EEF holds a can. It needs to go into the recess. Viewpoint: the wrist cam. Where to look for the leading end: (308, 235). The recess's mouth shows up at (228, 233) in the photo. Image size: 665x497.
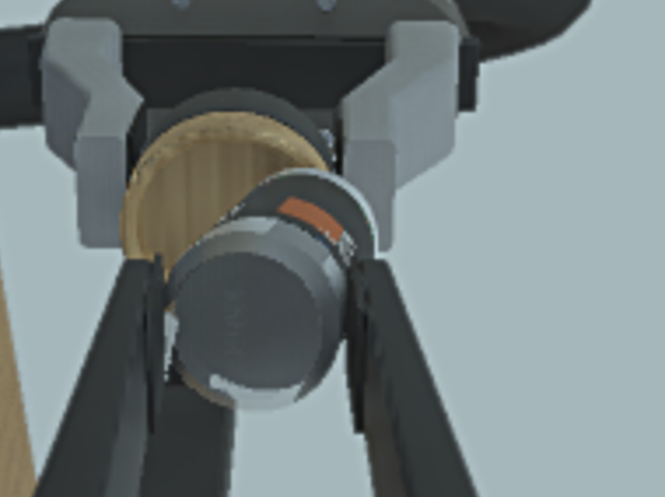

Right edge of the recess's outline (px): (322, 240)
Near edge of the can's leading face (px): (314, 179)
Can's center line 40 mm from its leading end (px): (256, 311)
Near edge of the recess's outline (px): (234, 144)
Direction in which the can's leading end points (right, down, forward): [0.19, -0.15, 0.97]
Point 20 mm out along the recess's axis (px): (220, 286)
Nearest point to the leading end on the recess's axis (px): (224, 265)
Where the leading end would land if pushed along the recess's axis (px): (307, 205)
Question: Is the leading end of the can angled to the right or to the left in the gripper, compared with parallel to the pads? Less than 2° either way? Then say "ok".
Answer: Right
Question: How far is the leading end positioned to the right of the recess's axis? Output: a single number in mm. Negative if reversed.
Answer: 12.2
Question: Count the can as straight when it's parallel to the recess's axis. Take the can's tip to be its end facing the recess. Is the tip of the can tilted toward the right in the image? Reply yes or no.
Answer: yes
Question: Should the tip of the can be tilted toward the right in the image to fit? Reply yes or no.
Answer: no
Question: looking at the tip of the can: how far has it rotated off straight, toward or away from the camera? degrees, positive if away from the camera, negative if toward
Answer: +9°
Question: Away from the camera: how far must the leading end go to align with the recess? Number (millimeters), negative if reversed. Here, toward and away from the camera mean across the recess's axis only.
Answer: 5.8
